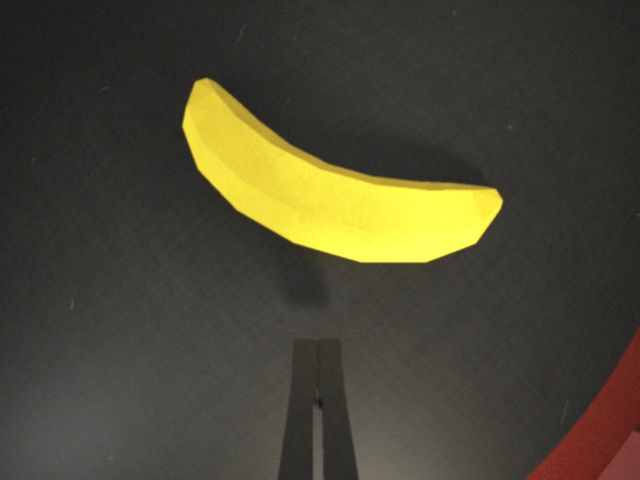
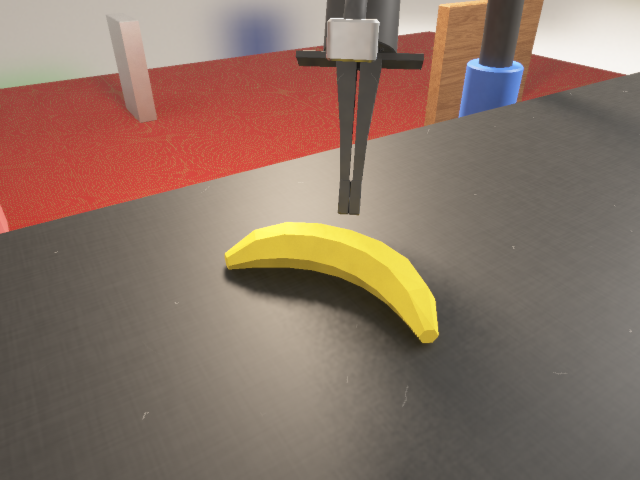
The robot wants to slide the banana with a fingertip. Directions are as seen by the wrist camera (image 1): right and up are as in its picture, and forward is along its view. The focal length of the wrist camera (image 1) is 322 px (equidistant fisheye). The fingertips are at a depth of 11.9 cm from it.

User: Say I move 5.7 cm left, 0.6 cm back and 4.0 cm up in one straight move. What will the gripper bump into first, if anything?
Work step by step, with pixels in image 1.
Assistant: Path of the gripper's tip: (317, 345) to (165, 240)
Height above the table: 1.6 cm to 2.7 cm
Nothing is in the way.
Answer: Nothing

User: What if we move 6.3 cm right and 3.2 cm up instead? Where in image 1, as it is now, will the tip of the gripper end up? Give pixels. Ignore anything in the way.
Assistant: (474, 260)

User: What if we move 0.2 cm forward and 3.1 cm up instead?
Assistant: (317, 263)

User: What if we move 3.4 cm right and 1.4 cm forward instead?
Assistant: (396, 333)

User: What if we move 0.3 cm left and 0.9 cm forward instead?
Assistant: (310, 338)
